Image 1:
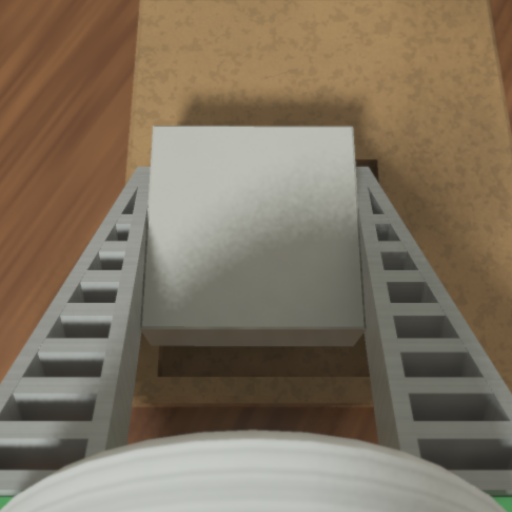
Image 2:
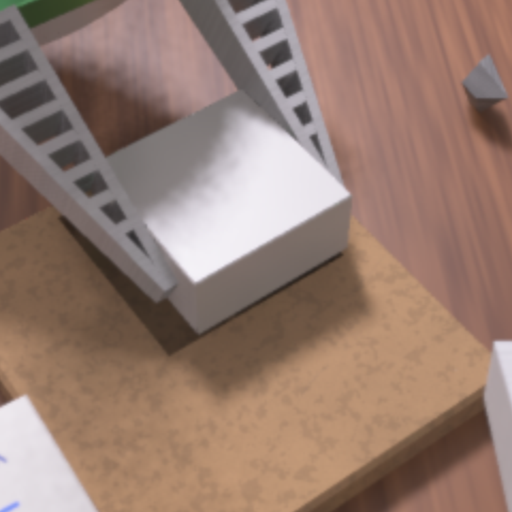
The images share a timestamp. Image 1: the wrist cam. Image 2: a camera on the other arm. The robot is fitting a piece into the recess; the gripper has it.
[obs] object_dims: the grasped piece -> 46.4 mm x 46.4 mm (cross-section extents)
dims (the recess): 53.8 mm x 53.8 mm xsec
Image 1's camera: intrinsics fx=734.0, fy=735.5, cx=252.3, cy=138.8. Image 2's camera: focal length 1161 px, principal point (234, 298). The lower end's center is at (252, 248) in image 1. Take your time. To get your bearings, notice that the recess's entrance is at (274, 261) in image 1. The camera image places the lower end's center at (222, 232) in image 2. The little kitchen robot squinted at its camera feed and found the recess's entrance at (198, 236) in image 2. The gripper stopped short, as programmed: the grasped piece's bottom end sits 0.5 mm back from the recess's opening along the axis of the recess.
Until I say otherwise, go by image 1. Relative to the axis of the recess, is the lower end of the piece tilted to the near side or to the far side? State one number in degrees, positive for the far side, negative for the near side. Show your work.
If it were straight, the piece would be seen about 17° from end-on
It's seen about 17° from end-on
Its rear end leans 17 - 17 = 0°
Final answer: 0
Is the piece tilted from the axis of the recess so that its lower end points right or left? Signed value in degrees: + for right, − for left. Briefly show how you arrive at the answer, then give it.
Lower end at (252, 248)
20 mm back along its center line: (253, 222)
If it were straight, that would be at (252, 221)
The difference has a component of 0.9 px right
At about 4.57 px/mm, that's 0.9 / 4.57 = 0.2 mm
Its rear end leans asin(0.2 / 20) = 1° that way, so its lower end points left
Final answer: -1
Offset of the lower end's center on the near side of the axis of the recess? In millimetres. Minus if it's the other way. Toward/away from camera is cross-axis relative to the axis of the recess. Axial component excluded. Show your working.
Image 1: lower end at (252, 248), recess at (274, 261)
Image 2: lower end at (222, 232), recess at (198, 236)
Let g be the gap along the axis, d the offset away from image 1's camera, and s the offset to the right in image 1
s ≈ -5.5 mm
In image 1 it looks 2.4 mm out along the axis: 0.28 g + 0.96 d + 0.05 s = 2.4
In image 2 it looks 0.6 mm out along the axis: 0.63 g - 0.67 d - 0.38 s = 0.6
Solving: g = 0.5 mm, d = 2.7 mm
Final answer: -2.7
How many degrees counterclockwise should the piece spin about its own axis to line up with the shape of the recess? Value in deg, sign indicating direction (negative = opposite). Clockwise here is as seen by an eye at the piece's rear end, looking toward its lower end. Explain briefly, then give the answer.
Across its lower end, its midline runs from (159, 248) to (345, 248)
Matched to the recess, that would run from (159, 248) to (345, 248)
So it's rolled about 0°
Final answer: 0
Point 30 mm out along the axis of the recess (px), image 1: (278, 220)
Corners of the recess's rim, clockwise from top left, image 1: (169, 159), (377, 159), (394, 376), (157, 376)
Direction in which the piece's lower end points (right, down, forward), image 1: [-0.01, 0.43, 0.91]
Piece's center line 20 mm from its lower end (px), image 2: (220, 181)
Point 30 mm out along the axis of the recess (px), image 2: (195, 156)
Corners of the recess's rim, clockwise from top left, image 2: (57, 217), (224, 132), (343, 255), (169, 356)
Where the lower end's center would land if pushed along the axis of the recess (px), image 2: (222, 234)
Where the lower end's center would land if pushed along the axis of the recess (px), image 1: (252, 249)
